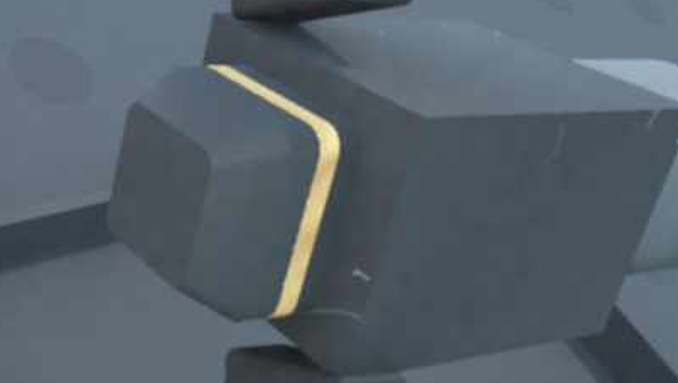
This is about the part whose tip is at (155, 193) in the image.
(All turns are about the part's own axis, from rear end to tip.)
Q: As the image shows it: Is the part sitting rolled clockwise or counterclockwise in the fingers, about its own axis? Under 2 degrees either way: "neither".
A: Clockwise
